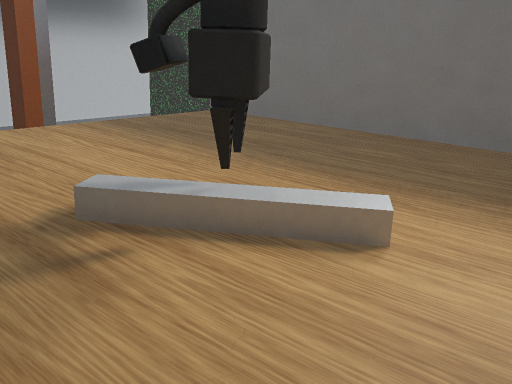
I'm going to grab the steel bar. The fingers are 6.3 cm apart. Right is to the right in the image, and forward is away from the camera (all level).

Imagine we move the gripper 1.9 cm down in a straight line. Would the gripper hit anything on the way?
No.
